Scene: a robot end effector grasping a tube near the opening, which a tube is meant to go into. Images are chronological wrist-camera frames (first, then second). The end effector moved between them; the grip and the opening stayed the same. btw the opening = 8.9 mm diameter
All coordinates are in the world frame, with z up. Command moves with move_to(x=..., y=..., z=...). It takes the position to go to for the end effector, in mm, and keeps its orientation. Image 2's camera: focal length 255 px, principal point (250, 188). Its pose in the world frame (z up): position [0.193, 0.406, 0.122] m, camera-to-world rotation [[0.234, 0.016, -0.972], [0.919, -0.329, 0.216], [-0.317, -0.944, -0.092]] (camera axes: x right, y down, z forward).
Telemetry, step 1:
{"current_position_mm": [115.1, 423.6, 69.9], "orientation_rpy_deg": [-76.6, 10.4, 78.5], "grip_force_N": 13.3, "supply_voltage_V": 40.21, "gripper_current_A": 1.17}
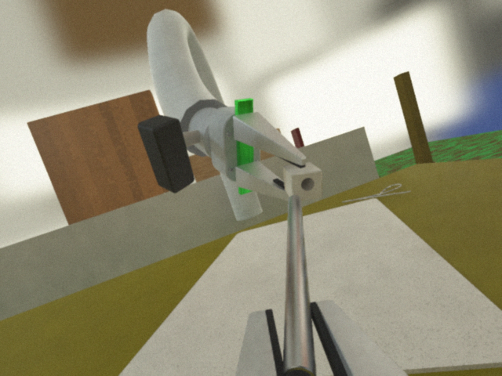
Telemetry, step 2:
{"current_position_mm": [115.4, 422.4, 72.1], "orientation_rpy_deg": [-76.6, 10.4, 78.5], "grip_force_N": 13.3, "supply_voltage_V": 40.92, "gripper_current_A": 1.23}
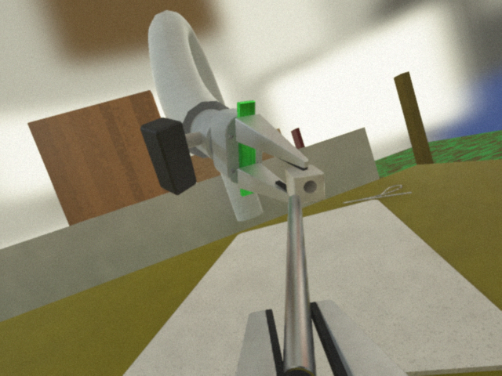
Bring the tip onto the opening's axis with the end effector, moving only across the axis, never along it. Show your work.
Now at [115.4, 422.4, 72.1]
Move by [4.0, 12.3, 4.1]
x: 115.4 + 4.0 = 119.4
y: 422.4 + 12.3 = 434.7
z: 72.1 + 4.1 = 76.2
=> move_to(x=119.4, y=434.7, z=76.2)
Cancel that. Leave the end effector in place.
move_to(x=115.4, y=422.4, z=72.1)
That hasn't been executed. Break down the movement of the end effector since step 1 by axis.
[0.3, -1.2, 2.2]
